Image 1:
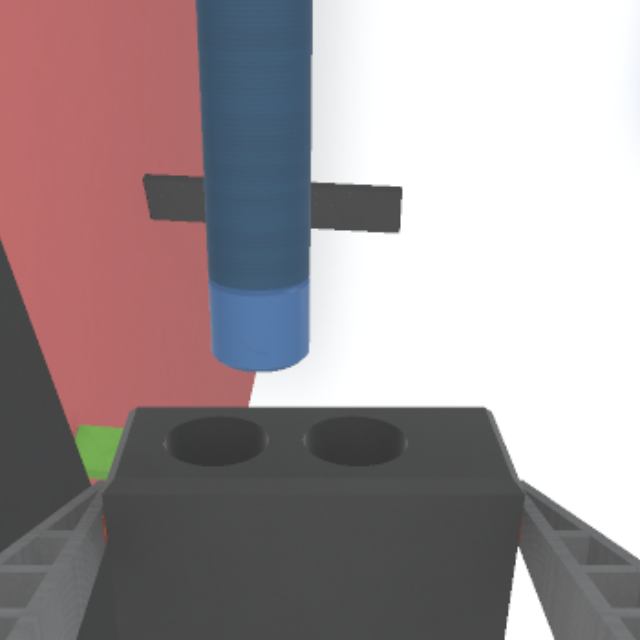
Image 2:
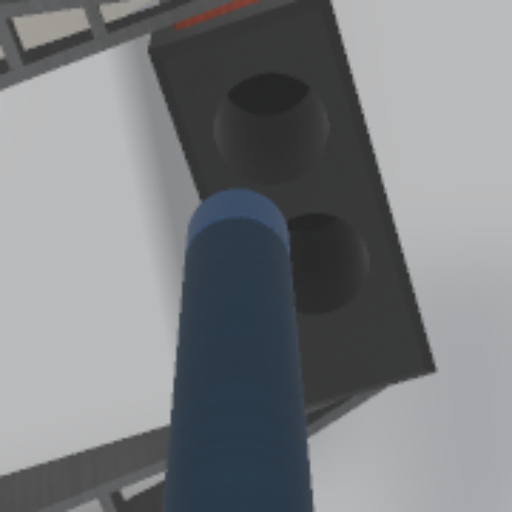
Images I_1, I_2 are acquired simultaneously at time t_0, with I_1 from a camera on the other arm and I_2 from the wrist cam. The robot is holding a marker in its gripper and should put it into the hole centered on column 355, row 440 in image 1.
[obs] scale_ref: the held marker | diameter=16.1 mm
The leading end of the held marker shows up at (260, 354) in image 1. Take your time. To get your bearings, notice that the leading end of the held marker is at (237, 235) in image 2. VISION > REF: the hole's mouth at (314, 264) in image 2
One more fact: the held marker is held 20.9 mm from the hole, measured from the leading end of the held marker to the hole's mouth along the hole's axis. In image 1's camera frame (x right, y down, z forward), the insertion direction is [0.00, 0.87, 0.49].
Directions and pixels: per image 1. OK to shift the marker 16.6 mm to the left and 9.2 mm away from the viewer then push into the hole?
Not yet. That move goes the wrong way. Shift the marker 16.6 mm to the right and 9.2 mm away from the viewer. Then push it straight in.
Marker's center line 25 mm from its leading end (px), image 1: (257, 202)
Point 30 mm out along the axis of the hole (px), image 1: (361, 283)
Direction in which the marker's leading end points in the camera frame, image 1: [0.00, 0.87, 0.49]
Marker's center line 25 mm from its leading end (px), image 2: (237, 296)
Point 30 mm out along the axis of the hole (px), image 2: (323, 335)
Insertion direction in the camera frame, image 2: [0.00, -0.47, 0.88]
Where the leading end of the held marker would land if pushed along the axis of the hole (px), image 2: (237, 192)
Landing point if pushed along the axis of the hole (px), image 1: (262, 464)
